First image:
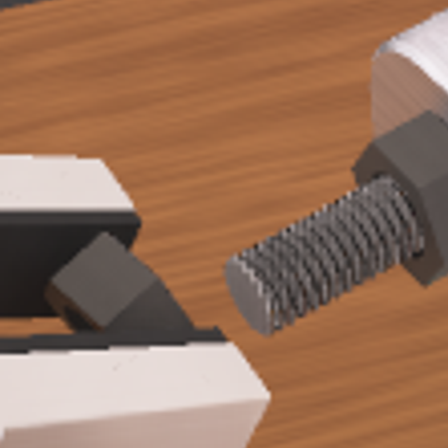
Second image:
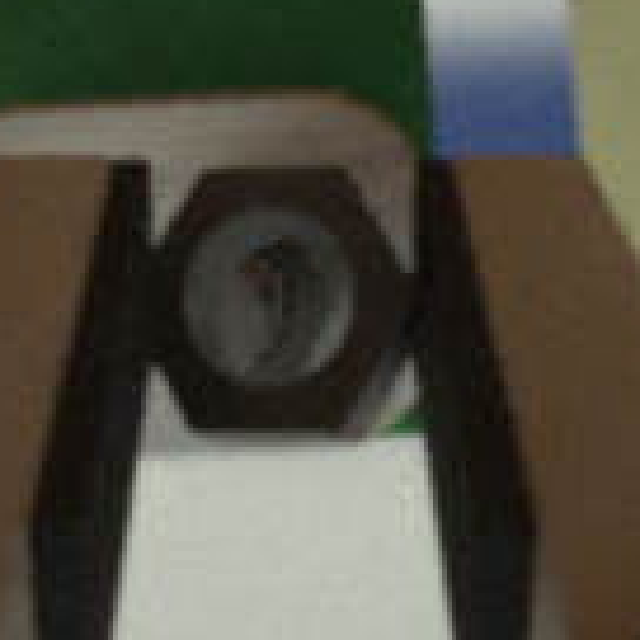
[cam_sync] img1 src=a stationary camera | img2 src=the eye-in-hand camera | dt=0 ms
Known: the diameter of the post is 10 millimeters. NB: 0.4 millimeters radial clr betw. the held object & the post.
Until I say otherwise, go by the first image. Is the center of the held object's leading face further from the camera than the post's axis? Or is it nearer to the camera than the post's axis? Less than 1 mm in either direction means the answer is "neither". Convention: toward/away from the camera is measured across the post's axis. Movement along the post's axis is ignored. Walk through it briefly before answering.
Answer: Leading end at [150, 291], post at [246, 298]
Gap along the axis ≈ 7.9 mm
Pushed straight on, it lands at [209, 259]
Its miss has a component of 14.7 px further from the camera
Scale that way ≈ 2.84 px/mm
Offset = 14.7 / 2.84 = 5.2 mm
=> further
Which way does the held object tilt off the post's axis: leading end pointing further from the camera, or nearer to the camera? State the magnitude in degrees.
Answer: nearer, 5°
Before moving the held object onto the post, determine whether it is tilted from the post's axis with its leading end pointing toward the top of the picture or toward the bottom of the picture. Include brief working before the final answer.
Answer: Leading end at [150, 291]
10 mm back along its center line: [86, 350]
If it were straight, that would be at [75, 332]
The difference has a component of 20.9 px toward the bottom of the picture
At about 9.15 px/mm, that's 20.9 / 9.15 = 2.3 mm
Its rear end leans asin(2.3 / 10) = 13° that way, so its leading end points toward the top of the picture
=> up
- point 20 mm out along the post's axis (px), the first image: [96, 381]
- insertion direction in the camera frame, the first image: [0.81, -0.50, 0.30]
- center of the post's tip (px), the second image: [196, 320]
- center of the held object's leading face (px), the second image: [295, 317]
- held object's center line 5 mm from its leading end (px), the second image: [280, 304]
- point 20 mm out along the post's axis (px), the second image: [151, 341]
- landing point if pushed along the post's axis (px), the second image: [303, 310]
